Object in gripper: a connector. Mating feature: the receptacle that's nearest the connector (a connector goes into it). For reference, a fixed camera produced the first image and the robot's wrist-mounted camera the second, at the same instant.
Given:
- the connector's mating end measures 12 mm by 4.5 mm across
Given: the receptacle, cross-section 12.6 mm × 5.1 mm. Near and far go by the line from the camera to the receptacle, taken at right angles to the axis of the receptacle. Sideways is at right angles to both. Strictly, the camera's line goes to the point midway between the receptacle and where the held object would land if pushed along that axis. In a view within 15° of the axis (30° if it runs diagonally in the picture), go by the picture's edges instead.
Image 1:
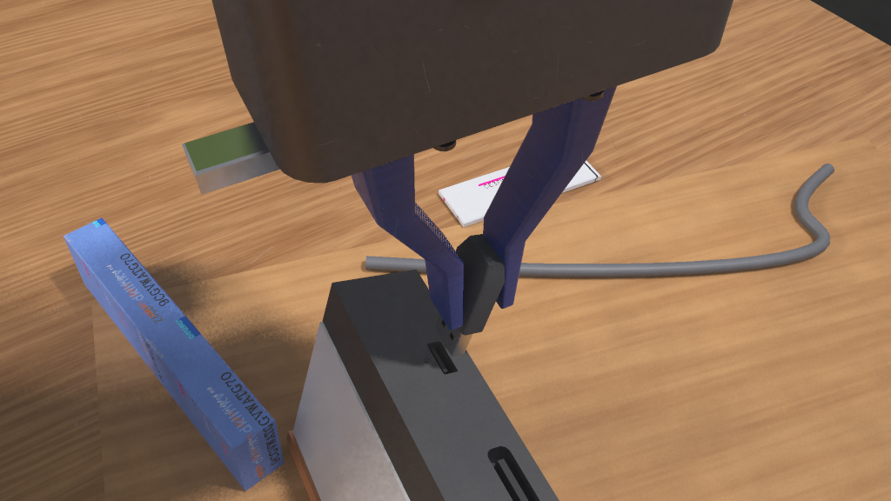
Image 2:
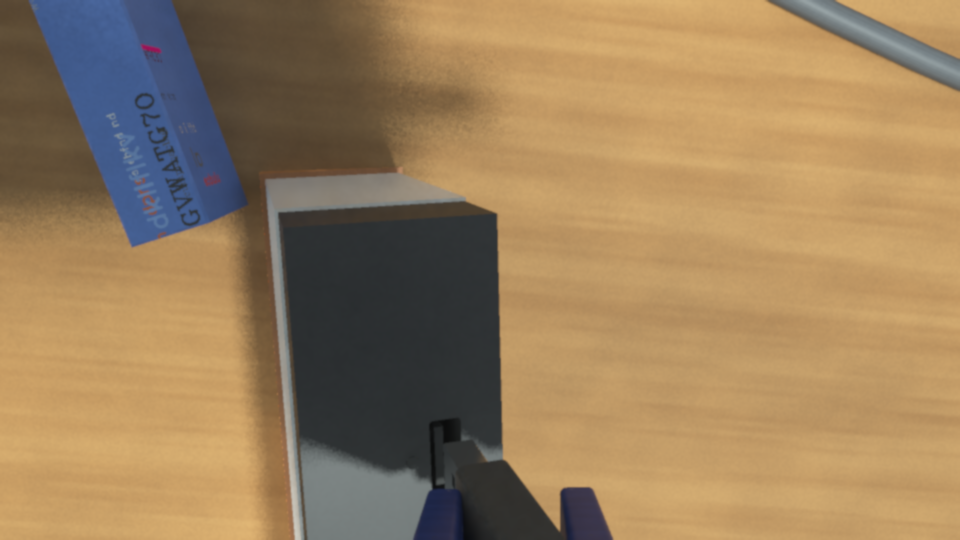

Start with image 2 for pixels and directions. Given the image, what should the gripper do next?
It's lined up and straight, so slide it straight in.
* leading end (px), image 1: (449, 340)
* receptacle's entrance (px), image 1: (442, 357)
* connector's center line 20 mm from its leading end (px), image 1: (467, 295)
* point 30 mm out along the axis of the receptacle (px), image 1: (469, 289)
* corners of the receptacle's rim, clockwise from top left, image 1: (426, 343), (440, 340), (458, 371), (444, 374)
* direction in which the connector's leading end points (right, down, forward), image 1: [-0.27, 0.73, 0.63]
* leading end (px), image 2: (459, 478)
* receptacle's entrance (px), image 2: (446, 457)
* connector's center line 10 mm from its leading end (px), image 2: (478, 511)
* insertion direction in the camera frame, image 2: [-0.28, -0.18, 0.94]
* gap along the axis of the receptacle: 8 mm
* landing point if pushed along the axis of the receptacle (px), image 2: (446, 457)
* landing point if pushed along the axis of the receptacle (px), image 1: (442, 357)

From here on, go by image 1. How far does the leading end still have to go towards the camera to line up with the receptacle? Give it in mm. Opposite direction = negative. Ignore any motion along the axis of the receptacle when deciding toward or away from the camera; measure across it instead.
0
